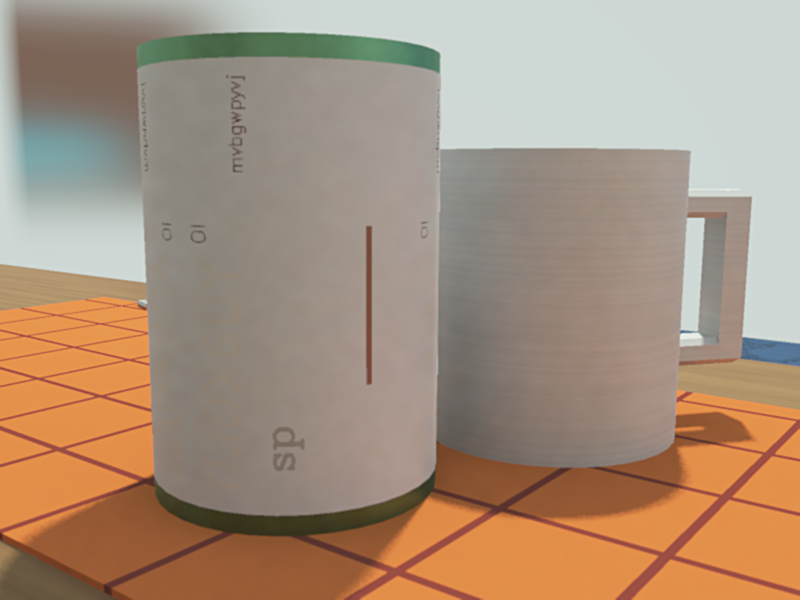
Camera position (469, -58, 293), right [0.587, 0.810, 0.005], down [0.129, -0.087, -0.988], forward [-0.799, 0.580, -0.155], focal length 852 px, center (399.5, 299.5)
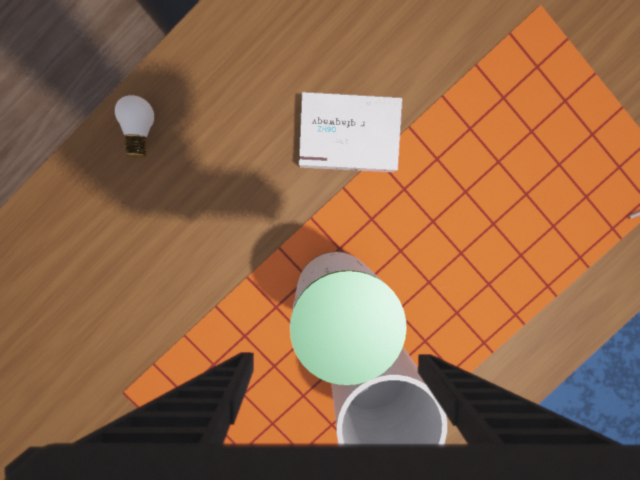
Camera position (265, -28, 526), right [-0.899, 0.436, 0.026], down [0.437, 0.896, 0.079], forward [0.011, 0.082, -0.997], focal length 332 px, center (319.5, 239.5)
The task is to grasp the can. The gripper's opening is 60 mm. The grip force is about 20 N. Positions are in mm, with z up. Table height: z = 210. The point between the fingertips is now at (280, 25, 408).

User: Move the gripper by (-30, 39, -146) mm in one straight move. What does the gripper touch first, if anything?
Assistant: The can

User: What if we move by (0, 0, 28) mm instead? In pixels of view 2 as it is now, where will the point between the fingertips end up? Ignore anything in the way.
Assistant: (343, 407)

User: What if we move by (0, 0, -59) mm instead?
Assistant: (328, 314)

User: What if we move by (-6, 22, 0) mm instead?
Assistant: (377, 405)

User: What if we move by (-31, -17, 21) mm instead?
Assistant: (410, 299)

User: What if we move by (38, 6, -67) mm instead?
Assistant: (272, 347)

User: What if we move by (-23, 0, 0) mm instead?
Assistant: (393, 334)
